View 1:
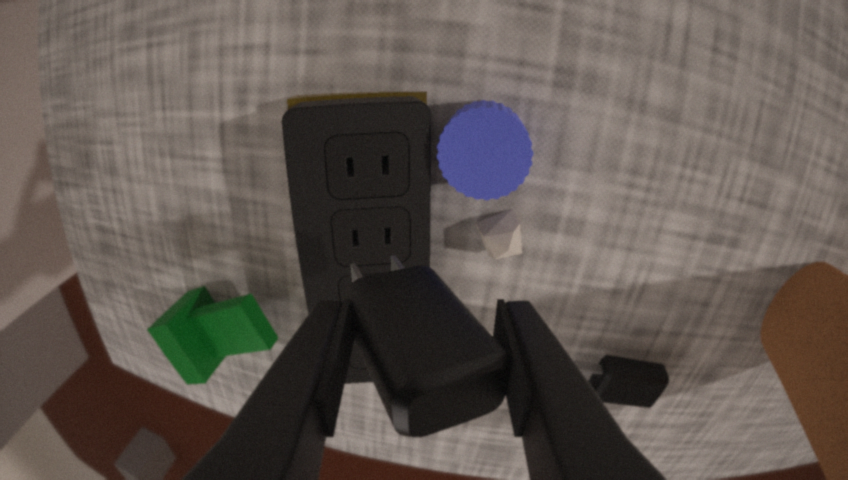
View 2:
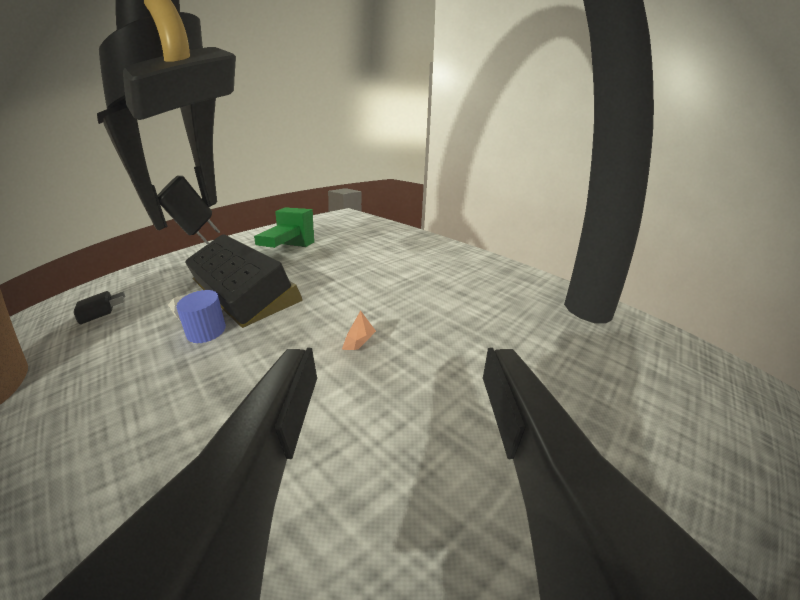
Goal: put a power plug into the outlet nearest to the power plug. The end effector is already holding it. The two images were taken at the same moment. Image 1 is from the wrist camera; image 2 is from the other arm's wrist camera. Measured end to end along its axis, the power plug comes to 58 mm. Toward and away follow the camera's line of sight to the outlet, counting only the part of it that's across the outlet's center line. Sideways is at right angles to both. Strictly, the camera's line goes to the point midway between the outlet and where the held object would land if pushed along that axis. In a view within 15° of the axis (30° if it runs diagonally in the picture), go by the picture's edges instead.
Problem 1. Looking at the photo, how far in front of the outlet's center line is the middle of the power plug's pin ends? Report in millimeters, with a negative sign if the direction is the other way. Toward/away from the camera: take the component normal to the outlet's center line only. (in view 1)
4.8
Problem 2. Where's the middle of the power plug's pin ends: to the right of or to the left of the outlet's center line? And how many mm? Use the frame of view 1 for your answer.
0.0 mm
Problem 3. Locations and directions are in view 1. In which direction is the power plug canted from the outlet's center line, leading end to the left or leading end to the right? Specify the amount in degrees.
left, 14°
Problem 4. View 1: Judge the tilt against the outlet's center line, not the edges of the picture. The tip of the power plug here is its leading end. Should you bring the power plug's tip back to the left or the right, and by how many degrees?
The right, 14°
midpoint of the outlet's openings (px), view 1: (371, 237)
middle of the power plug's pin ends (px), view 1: (373, 267)
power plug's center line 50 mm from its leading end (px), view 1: (442, 378)
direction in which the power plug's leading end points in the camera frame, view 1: [-0.39, -0.41, 0.83]
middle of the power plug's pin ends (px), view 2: (213, 237)
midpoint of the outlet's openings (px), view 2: (227, 267)
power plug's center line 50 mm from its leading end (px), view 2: (174, 193)
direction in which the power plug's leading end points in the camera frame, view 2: [0.31, 0.56, 0.77]
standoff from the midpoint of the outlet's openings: 32.2 mm
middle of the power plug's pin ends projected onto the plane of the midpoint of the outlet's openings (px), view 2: (229, 269)
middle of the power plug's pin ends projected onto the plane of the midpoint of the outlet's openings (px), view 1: (370, 226)
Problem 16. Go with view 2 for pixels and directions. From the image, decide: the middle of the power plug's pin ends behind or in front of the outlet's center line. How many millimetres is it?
in front, 4.7 mm
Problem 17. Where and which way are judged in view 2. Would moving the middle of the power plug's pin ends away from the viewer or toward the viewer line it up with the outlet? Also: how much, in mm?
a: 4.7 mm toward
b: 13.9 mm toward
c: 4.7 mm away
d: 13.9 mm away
c
